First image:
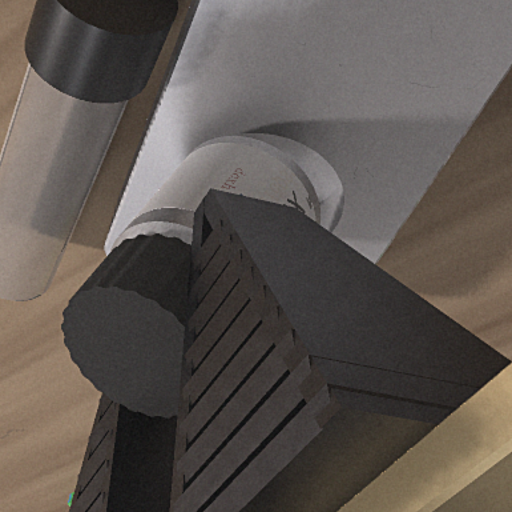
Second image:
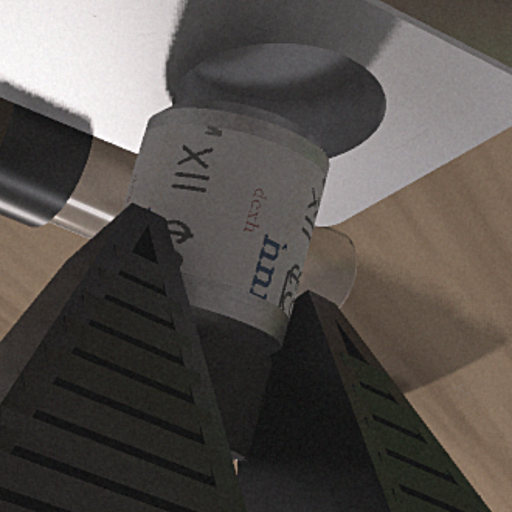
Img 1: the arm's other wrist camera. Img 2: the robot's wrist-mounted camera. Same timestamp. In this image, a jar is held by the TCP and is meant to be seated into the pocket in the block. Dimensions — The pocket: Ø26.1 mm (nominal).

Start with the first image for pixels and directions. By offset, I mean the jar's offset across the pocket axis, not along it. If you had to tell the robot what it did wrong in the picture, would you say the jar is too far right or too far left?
I'd say it's too far left.
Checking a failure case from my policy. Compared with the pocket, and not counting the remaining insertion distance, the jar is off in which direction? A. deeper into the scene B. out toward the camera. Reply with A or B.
B
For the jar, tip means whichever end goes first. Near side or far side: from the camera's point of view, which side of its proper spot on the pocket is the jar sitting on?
Near side
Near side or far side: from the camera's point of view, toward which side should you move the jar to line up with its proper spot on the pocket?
Far side
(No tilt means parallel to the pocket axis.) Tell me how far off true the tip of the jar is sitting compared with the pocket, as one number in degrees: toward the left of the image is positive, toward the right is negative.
-17°
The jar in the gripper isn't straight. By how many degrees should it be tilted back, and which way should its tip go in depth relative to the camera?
5°, tip toward the camera
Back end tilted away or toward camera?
toward
